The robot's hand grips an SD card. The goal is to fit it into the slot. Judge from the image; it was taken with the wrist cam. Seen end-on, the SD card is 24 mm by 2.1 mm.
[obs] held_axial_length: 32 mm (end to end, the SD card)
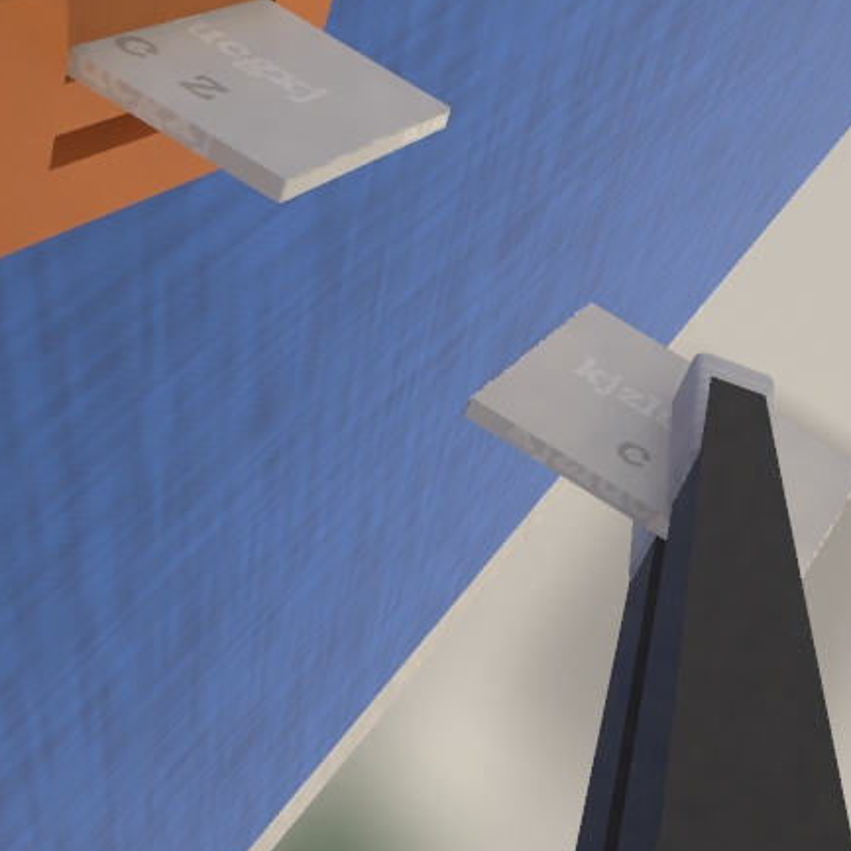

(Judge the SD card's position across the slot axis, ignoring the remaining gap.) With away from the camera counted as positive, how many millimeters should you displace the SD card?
-12 mm
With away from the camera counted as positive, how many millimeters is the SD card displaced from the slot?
12 mm
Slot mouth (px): [161, 117]
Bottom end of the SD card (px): [530, 353]
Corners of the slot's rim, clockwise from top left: [54, 136], [257, 70], [249, 100], [48, 171]
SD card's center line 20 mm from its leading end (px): [715, 466]
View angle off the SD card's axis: 76 degrees
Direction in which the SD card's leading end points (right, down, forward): [-0.85, -0.52, 0.07]
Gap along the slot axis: 35 mm
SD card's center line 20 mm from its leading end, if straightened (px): [715, 466]
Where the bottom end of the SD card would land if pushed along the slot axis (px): [216, 162]
